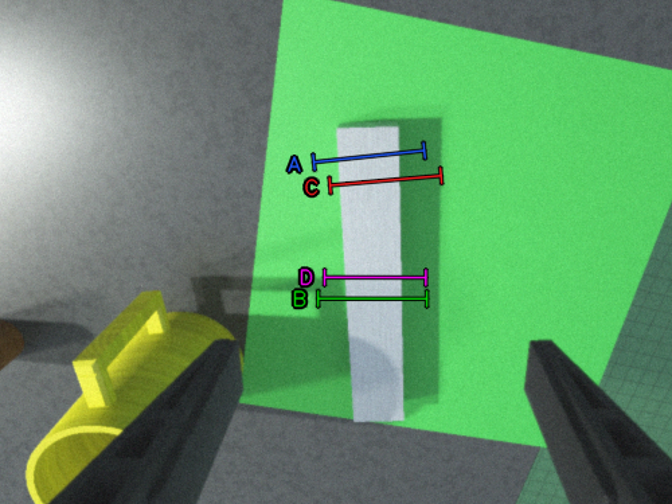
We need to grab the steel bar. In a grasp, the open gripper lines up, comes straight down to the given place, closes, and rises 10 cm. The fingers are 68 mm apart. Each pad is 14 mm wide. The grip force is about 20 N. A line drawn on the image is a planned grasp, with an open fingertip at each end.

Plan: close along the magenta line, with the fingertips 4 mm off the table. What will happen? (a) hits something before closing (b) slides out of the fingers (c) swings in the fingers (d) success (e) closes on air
d
